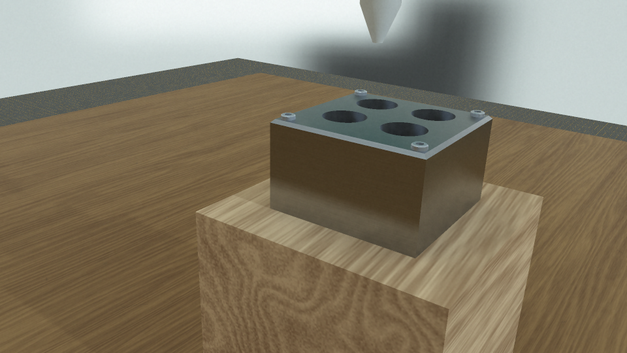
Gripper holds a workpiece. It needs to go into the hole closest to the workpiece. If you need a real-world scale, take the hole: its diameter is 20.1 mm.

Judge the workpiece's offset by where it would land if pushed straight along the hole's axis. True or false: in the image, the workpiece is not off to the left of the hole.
False
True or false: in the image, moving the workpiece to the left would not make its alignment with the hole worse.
False
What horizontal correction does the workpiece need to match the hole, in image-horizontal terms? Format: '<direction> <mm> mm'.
right 1.8 mm
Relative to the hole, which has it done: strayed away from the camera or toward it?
away
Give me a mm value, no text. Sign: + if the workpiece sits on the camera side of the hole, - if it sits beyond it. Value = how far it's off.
-4.8
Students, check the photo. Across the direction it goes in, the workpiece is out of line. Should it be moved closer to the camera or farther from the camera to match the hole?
Closer
